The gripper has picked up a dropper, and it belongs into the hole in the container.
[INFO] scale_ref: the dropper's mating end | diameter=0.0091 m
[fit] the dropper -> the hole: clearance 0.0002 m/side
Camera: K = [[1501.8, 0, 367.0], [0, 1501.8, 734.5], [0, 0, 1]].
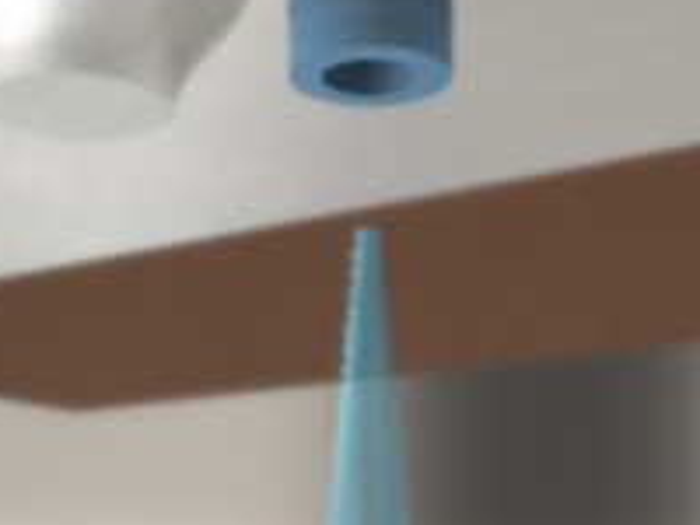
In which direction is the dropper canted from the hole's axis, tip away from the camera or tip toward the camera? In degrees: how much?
0 degrees
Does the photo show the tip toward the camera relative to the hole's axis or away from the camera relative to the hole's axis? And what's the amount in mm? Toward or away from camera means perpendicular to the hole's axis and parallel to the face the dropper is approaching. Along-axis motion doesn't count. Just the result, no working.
toward, 1.0 mm
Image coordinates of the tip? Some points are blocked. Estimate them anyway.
(367, 230)
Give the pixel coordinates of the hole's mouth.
(370, 78)
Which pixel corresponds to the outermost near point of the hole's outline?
(370, 59)
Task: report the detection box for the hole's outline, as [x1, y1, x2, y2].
[320, 59, 420, 95]
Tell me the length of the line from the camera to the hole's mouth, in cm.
15.7 cm
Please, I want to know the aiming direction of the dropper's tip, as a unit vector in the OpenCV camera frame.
[0.00, -1.00, -0.07]
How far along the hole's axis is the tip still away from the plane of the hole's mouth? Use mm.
14.6 mm
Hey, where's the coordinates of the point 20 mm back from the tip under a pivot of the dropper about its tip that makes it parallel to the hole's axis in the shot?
(367, 442)
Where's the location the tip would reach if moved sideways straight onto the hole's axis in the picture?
(370, 233)
